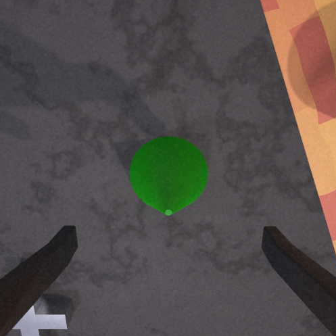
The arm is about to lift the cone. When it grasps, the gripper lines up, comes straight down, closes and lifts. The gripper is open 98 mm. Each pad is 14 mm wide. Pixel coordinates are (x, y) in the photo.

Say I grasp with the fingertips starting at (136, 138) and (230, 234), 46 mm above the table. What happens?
It slips out of the fingers as they lift.
